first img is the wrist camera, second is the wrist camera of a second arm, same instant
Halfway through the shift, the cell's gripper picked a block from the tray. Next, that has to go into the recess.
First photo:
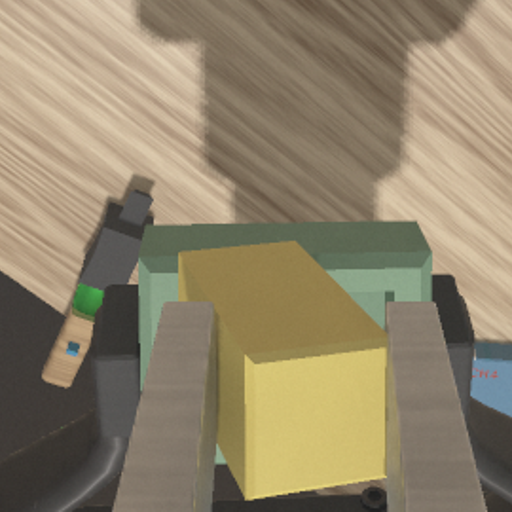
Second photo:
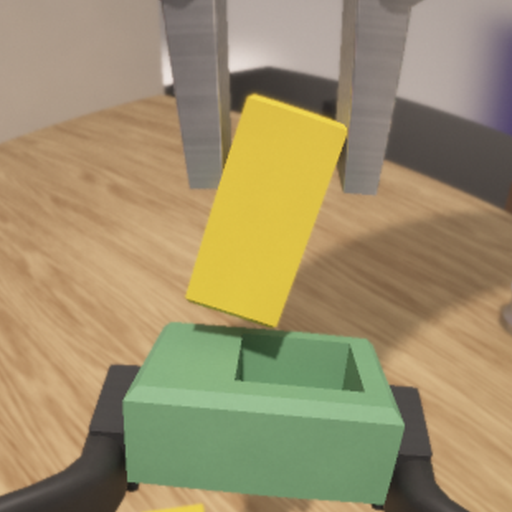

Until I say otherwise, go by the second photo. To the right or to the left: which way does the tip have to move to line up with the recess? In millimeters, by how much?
11.8 mm right
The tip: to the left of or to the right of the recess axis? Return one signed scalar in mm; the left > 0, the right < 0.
+11.8
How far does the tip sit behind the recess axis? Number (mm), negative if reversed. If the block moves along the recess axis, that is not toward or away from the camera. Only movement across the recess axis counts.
+10.5
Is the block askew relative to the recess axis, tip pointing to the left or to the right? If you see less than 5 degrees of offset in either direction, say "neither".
Left
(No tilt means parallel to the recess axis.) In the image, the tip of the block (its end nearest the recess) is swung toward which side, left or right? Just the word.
left
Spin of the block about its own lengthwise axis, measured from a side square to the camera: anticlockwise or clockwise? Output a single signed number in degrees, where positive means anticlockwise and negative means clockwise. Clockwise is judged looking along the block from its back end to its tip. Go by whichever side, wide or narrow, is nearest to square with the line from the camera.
+1
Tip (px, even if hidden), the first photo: (236, 302)
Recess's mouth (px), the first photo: (323, 360)
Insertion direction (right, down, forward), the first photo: [-0.06, -0.14, 0.99]
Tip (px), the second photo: (233, 302)
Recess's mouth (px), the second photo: (298, 359)
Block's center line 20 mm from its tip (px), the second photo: (269, 194)
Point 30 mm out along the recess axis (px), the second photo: (318, 171)
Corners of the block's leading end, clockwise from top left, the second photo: (200, 280), (271, 302), (270, 328), (189, 302)
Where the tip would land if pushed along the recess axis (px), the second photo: (231, 330)
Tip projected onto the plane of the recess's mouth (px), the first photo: (236, 287)
